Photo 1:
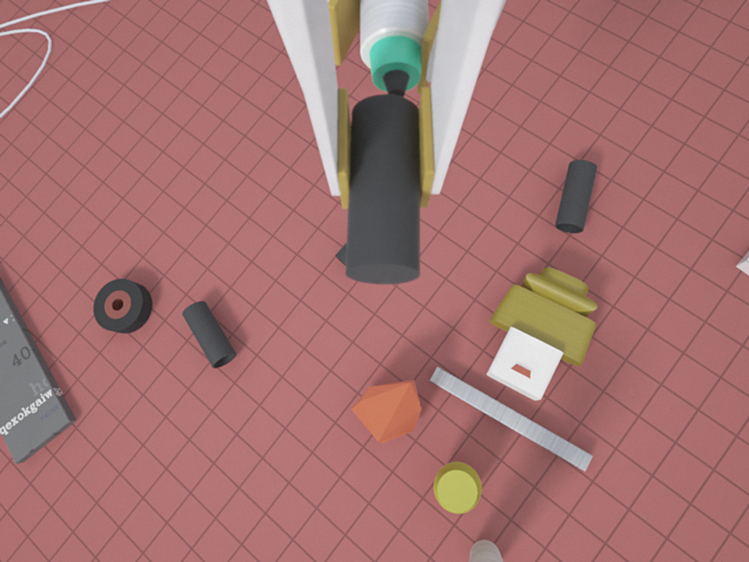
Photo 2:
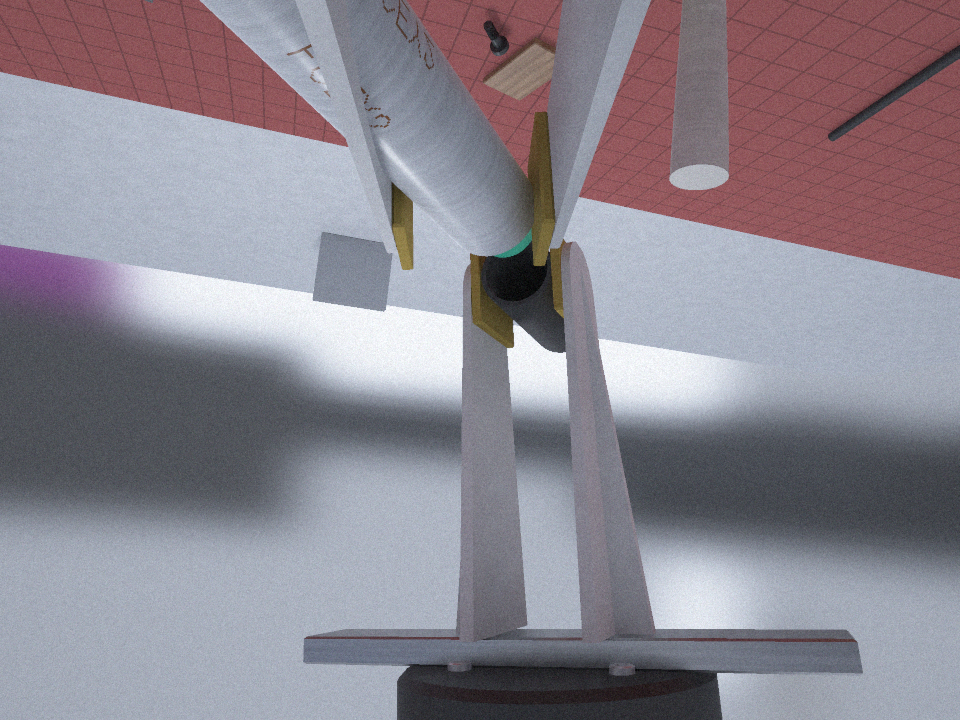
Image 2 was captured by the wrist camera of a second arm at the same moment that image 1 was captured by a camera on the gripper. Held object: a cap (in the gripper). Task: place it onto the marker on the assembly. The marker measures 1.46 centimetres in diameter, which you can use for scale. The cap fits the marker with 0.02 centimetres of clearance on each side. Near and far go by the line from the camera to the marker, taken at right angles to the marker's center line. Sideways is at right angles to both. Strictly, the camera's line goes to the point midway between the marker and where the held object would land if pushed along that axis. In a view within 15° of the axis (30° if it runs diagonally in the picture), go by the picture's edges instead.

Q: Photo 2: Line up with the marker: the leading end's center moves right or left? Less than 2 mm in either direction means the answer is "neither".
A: Right
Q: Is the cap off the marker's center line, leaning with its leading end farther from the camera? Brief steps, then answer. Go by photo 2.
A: Leading end at (516, 270)
30 mm back along its center line: (549, 309)
If it were straight, that would be at (553, 310)
The difference has a component of 2.7 px farther from the camera
At about 3.32 px/mm, that's 2.7 / 3.32 = 0.8 mm
Its back end leans asin(0.8 / 30) = 2° that way, so its leading end points closer to the camera
Answer: No
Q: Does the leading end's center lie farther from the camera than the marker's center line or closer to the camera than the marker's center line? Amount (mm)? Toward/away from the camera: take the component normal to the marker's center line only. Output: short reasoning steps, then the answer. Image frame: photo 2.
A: Photo 2: leading end at (516, 270), marker at (515, 238)
Photo 1: leading end at (385, 114), marker at (396, 94)
Let g be the gap along the axis, d the offset away from photo 2's camera, and s the offset to the right in photo 2
s ≈ -4.7 mm
In photo 2 it looks 5.7 mm out along the axis: 0.52 g - 0.85 d - 0.02 s = 5.7
In photo 1 it looks 4.6 mm out along the axis: 0.82 g + 0.46 d + 0.35 s = 4.6
Solving: g = 8.4 mm, d = -1.4 mm
Answer: Closer, 1.4 mm
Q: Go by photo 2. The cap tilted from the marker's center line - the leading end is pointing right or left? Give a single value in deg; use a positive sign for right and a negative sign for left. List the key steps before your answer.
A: Leading end at (516, 270)
30 mm back along its center line: (549, 309)
If it were straight, that would be at (553, 310)
The difference has a component of 2.5 px left
At about 3.69 px/mm, that's 2.5 / 3.69 = 0.7 mm
Its back end leans asin(0.7 / 30) = 1° that way, so its leading end points right
Answer: 1
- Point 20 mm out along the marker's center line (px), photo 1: (398, 161)
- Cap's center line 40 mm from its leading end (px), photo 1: (382, 261)
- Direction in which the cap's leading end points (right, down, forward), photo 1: [0.02, -0.96, 0.27]
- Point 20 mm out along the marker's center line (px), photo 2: (542, 270)
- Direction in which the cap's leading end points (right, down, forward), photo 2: [-0.35, -0.24, -0.90]
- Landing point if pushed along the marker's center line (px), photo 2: (503, 257)
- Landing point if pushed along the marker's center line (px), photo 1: (385, 85)
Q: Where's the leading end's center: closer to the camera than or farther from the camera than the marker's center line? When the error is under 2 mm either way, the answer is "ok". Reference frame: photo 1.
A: Closer
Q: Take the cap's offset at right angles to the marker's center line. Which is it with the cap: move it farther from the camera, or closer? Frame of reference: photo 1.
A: Move it farther from the camera, 3.9 mm.
